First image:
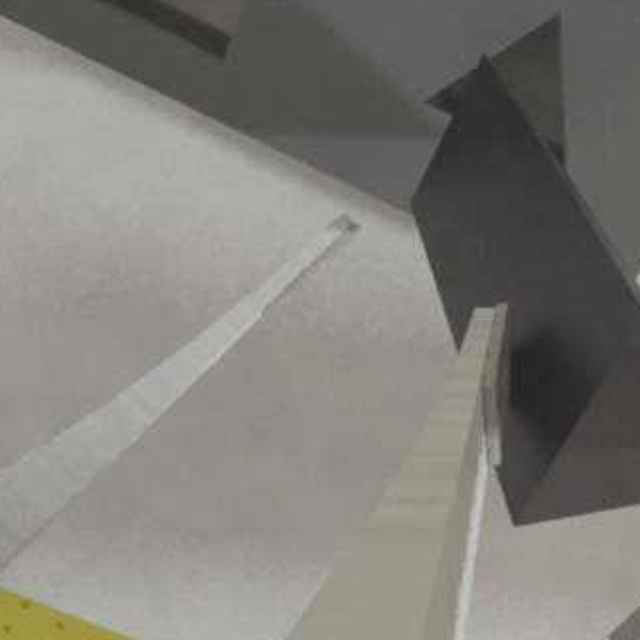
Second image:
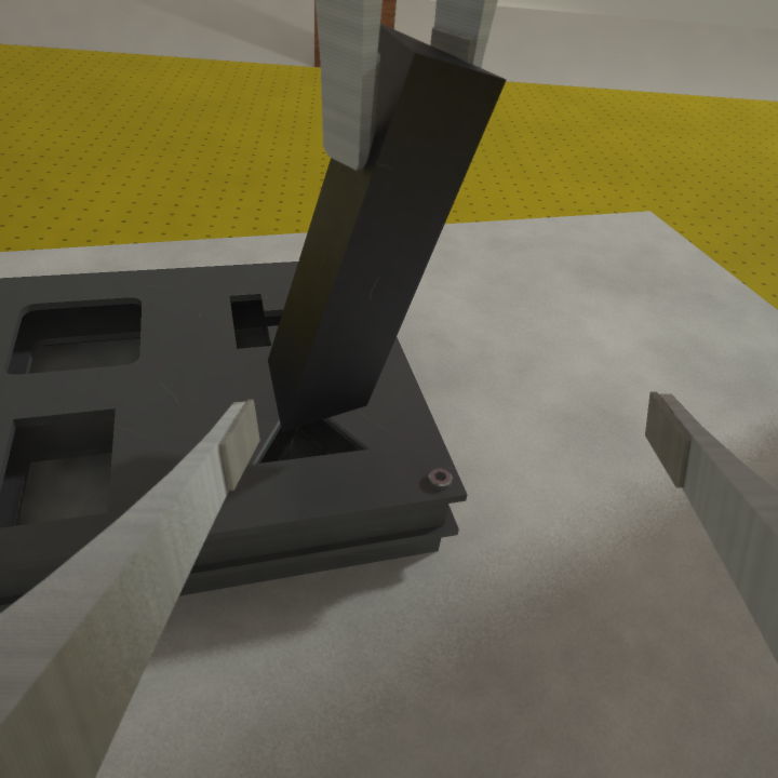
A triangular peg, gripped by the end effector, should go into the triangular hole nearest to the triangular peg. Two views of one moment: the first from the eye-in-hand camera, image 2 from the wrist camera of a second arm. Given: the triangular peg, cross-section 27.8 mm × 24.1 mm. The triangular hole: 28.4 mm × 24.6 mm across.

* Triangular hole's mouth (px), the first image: x=513, y=99
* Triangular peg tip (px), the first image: x=489, y=147
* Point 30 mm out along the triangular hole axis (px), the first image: x=500, y=150
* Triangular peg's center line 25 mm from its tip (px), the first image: x=523, y=213
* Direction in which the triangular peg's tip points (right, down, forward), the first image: [-0.21, -0.48, 0.85]
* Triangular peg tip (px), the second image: x=306, y=398
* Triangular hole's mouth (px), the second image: x=306, y=433
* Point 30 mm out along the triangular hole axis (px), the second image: x=306, y=341
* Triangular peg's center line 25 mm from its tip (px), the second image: x=337, y=311
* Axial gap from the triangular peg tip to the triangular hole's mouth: 16.5 mm
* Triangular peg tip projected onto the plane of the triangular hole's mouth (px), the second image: x=306, y=445
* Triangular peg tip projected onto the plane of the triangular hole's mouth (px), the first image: x=497, y=119
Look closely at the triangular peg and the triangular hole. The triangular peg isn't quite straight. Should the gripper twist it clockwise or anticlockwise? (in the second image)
clockwise
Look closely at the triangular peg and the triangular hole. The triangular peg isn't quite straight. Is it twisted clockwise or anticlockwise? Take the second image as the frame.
anticlockwise
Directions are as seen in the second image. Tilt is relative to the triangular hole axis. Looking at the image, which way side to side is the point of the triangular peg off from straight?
Left
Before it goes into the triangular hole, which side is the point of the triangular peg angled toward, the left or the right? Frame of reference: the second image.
It's angled toward the left.
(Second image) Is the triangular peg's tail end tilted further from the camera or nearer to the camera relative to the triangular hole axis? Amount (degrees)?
5.2° further
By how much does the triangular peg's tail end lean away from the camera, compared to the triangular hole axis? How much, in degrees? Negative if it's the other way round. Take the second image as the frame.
5.2
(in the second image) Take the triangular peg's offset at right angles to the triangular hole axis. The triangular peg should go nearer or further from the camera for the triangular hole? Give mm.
Further, 4.7 mm.
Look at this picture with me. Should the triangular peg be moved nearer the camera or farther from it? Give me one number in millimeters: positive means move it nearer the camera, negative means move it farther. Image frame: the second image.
-4.7 mm
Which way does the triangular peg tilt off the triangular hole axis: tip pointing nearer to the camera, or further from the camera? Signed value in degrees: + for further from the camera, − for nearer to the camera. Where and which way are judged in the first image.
-1.0
